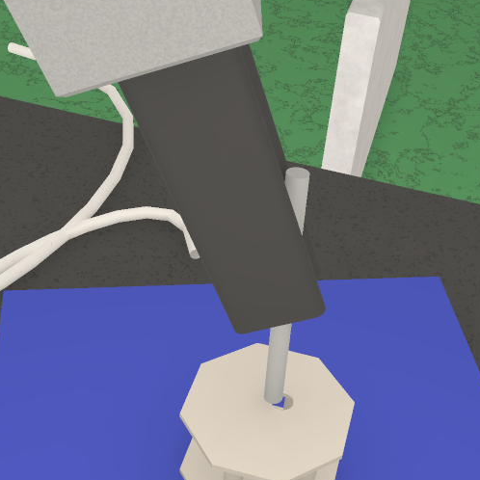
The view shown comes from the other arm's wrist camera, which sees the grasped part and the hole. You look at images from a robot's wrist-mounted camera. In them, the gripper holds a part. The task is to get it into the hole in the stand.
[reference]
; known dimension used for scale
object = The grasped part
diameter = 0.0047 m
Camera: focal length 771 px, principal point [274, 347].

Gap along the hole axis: 1 mm
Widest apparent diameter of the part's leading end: 19 px
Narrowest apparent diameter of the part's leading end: 13 px
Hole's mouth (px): [282, 400]
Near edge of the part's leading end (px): [272, 403]
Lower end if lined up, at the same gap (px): [282, 397]
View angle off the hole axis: 39.1°
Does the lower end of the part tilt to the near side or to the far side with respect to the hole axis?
Near side
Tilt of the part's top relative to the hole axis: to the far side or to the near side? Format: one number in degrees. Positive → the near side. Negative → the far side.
-6.5
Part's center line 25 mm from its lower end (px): [281, 319]
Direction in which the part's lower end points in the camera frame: [-0.08, 0.76, 0.65]
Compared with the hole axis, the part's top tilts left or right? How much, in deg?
1.4° left
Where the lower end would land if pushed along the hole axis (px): [272, 400]
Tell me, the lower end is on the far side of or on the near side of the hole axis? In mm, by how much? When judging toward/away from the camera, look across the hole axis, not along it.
0 mm
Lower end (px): [273, 397]
